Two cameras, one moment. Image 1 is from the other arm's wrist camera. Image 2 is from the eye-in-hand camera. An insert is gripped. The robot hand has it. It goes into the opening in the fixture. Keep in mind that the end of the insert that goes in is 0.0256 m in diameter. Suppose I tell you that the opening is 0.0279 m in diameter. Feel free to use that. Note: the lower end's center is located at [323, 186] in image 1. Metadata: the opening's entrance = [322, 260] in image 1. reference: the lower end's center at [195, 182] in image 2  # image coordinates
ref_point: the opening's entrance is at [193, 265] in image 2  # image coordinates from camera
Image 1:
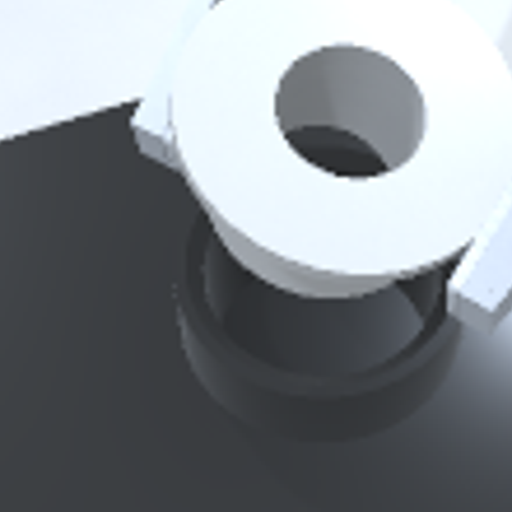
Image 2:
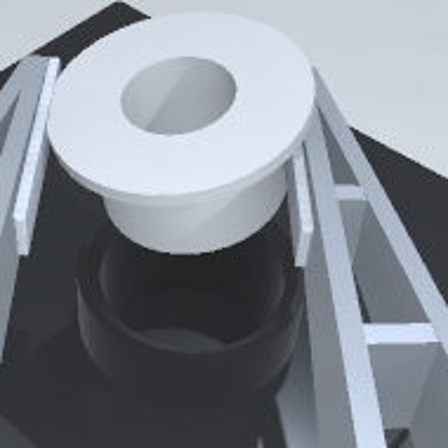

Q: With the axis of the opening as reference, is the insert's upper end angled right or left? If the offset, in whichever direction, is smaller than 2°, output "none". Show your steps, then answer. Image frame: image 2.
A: Lower end at [195, 182]
10 mm back along its center line: [185, 130]
If it were straight, that would be at [198, 129]
The difference has a component of 13.5 px left
At about 7.63 px/mm, that's 13.5 / 7.63 = 1.8 mm
Its upper end leans asin(1.8 / 10) = 10° that way, so its lower end points right
So: Left
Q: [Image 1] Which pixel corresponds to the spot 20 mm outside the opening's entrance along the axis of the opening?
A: [322, 166]
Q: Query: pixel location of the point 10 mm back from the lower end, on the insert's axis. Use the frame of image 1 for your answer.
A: [339, 141]
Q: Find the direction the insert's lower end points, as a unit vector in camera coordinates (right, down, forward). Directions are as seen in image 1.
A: [-0.12, 0.31, 0.94]
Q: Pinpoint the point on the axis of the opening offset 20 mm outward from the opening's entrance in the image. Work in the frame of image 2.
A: [200, 174]
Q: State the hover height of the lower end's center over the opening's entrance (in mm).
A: 17.7
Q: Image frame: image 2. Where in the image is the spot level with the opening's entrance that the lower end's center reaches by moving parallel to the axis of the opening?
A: [189, 261]
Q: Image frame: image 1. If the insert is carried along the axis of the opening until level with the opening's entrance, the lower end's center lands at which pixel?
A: [323, 267]
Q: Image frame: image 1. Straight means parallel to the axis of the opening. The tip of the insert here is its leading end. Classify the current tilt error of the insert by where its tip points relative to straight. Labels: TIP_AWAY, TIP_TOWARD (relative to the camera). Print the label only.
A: TIP_AWAY
